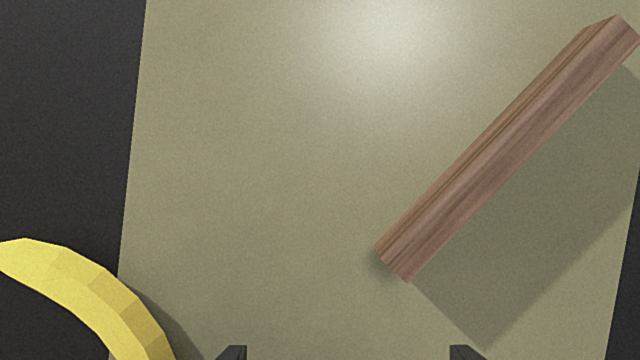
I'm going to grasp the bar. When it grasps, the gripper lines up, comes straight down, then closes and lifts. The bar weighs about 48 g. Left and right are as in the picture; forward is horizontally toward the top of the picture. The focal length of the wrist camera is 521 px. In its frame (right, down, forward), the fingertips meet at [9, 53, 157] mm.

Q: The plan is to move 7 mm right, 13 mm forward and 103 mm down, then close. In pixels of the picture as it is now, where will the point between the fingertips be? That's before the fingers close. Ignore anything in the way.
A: [350, 243]

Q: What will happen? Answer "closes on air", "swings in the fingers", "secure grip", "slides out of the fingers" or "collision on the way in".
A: collision on the way in

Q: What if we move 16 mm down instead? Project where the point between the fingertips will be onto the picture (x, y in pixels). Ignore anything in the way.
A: [345, 333]

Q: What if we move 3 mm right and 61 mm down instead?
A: [345, 293]

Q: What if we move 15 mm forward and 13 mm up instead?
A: [351, 321]

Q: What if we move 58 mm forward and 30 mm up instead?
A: [357, 169]

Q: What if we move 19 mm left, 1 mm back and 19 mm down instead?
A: [287, 335]

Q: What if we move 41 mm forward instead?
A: [349, 219]

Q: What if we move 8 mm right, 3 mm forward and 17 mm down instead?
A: [368, 325]
